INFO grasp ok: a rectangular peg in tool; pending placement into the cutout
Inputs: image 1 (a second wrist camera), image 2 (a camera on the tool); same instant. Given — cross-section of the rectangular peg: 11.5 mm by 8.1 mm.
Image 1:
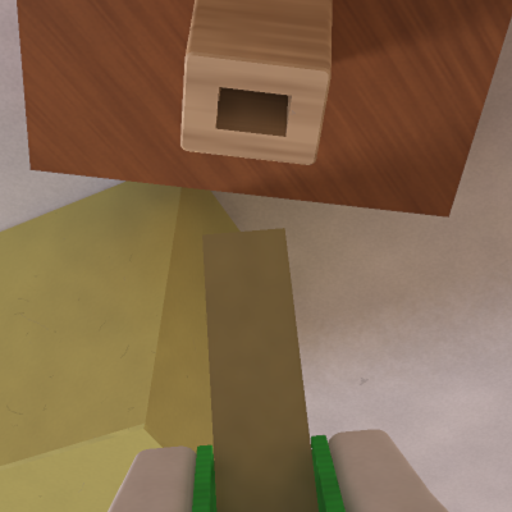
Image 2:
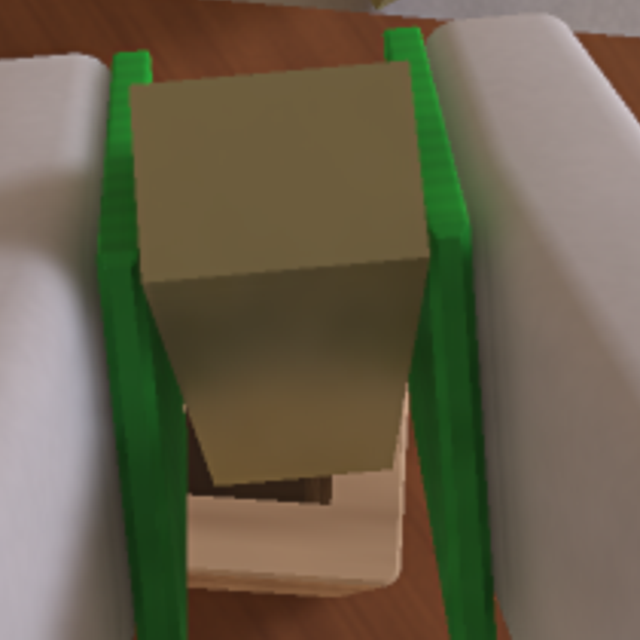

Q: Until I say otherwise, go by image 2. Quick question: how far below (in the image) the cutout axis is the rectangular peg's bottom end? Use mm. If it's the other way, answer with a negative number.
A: 0.9
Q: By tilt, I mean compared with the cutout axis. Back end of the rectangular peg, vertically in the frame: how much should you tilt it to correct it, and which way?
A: 3°, down
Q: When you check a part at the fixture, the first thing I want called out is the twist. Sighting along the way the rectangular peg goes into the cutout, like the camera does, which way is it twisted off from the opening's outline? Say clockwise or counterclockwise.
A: counterclockwise
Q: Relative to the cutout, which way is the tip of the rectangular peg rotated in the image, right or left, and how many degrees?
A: Right, 7 degrees
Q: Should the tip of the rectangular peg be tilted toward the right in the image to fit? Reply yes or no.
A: no
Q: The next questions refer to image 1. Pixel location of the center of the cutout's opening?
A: (253, 112)
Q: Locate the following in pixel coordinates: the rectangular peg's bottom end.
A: (245, 251)
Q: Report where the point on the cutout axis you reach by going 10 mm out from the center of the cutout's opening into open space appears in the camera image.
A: (249, 151)
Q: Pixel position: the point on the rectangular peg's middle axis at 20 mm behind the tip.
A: (254, 363)
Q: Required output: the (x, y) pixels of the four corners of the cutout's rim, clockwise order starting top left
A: (219, 87), (291, 95), (285, 136), (215, 128)
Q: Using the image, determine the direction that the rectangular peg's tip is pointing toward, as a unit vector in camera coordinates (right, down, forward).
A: [-0.08, -0.78, 0.62]
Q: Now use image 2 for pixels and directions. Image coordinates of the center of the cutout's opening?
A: (259, 444)
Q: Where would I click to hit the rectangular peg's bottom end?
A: (298, 414)
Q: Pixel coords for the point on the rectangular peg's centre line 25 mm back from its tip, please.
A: (292, 349)
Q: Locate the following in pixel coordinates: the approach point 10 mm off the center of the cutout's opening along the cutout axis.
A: (272, 432)
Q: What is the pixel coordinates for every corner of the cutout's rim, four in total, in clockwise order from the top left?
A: (188, 384), (337, 395), (331, 505), (180, 494)
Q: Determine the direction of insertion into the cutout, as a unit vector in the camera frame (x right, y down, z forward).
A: [-0.12, 0.32, 0.94]
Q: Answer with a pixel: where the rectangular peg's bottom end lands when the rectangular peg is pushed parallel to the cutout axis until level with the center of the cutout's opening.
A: (249, 456)
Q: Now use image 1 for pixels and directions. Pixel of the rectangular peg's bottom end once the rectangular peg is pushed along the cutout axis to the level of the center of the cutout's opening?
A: (258, 108)
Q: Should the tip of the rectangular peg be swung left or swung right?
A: It should be swung right.
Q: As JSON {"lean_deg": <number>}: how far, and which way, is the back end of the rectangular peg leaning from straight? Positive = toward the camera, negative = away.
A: {"lean_deg": -2}
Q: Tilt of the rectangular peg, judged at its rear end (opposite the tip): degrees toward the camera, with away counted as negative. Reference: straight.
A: -2°
